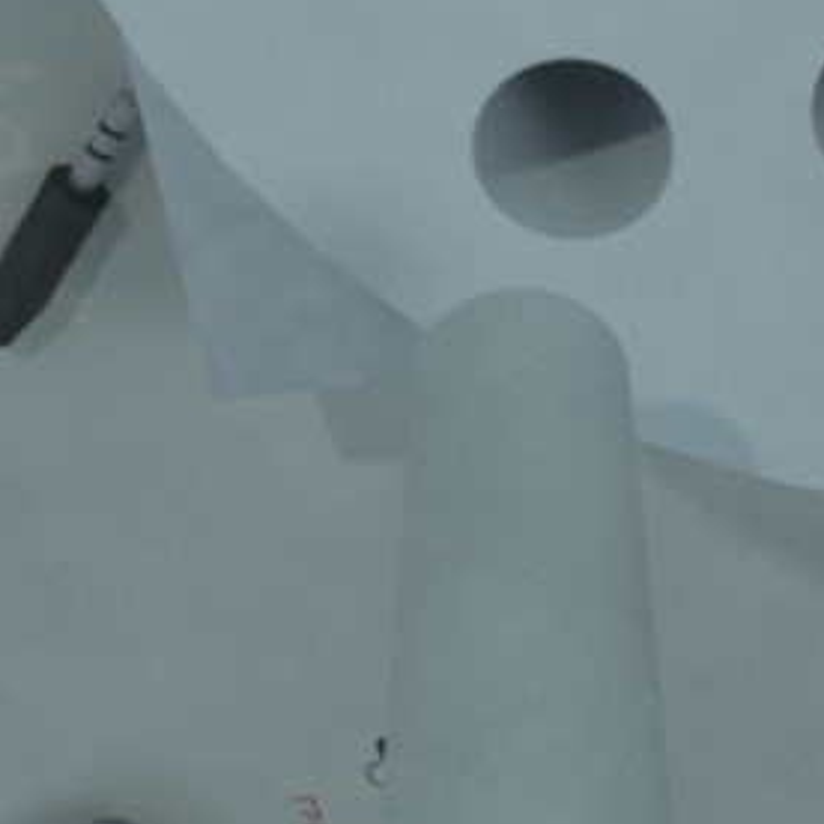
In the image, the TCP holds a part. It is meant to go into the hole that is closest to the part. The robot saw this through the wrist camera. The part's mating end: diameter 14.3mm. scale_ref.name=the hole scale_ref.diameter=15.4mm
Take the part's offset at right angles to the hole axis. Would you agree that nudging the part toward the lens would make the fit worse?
No

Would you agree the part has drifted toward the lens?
No

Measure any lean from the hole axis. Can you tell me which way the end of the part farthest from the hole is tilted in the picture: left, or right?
Right

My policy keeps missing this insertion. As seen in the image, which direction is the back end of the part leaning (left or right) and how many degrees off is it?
Right, 4 degrees

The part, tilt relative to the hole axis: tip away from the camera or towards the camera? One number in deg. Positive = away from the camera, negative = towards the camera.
1

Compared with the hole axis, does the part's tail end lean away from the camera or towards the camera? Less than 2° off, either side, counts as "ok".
ok
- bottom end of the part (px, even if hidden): [520, 374]
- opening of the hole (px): [572, 150]
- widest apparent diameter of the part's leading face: 194 px
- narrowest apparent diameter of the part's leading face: 166 px
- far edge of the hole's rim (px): [562, 239]
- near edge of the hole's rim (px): [582, 58]
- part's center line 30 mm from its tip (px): [524, 679]
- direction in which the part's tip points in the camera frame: [0.01, -0.37, 0.93]
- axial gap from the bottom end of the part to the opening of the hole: 25.2 mm
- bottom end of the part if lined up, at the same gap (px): [556, 322]
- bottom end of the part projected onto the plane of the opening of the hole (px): [541, 196]
